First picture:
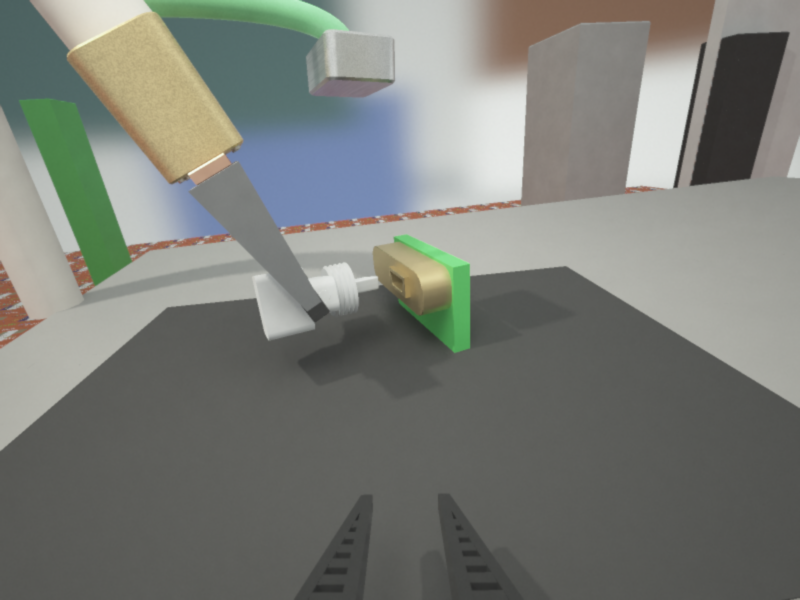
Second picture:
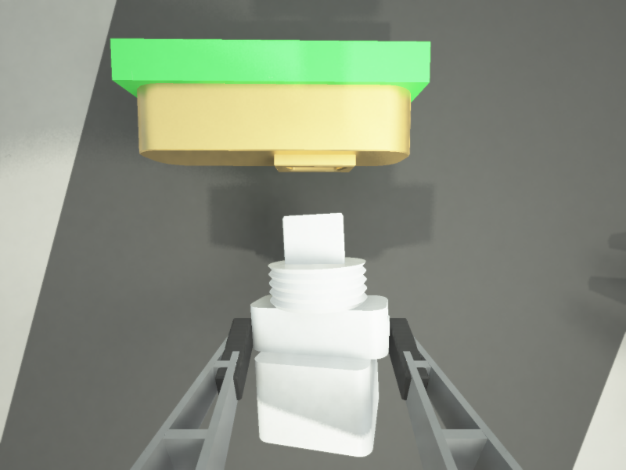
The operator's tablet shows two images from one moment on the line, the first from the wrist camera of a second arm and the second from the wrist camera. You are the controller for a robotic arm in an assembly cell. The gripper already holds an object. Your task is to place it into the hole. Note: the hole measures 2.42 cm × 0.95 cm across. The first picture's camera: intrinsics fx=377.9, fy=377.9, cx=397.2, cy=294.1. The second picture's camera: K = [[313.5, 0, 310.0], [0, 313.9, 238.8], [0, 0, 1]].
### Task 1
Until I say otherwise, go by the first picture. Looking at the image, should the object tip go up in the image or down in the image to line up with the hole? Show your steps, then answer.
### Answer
Tip at (373, 282), hole at (396, 281)
Gap along the axis ≈ 18.1 mm
Pushed straight in, it lands at (396, 277)
Its miss has a component of 4.2 px up in the image
Scale that way ≈ 1.33 px/mm
Offset = 4.2 / 1.33 = 3.2 mm
=> down
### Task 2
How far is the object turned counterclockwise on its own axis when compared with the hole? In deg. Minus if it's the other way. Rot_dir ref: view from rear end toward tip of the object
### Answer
17
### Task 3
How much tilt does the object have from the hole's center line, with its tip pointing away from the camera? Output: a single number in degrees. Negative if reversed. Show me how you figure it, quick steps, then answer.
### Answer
If it were straight, the object would be seen about 74° from end-on
It's seen about 71° from end-on
Its rear end leans 74 - 71 = 3° closer to the camera, so its tip points farther from the camera
=> 3
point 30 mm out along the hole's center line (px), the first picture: (358, 290)
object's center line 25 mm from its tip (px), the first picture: (340, 289)
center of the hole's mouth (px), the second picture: (314, 169)
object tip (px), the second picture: (314, 214)
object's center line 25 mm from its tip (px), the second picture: (317, 278)
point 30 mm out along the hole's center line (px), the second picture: (314, 244)
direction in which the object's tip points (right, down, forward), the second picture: [-0.05, -1.00, -0.05]
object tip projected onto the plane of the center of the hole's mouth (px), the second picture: (314, 168)
